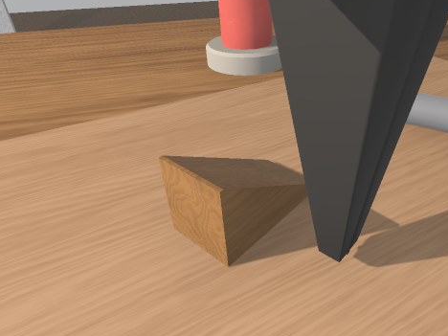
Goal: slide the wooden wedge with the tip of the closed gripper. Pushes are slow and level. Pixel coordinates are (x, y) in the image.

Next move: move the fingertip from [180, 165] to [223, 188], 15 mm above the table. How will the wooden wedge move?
It slides along with almost no turn.

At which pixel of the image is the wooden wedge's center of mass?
[236, 195]
